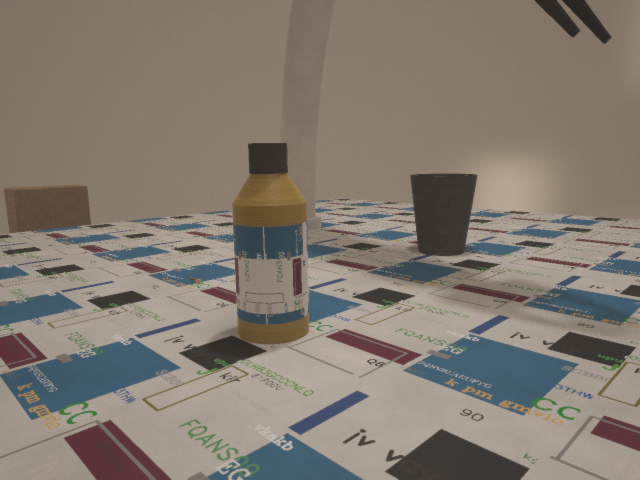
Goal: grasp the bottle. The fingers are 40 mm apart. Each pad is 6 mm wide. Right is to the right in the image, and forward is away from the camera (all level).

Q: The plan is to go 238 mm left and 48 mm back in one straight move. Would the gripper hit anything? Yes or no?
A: No
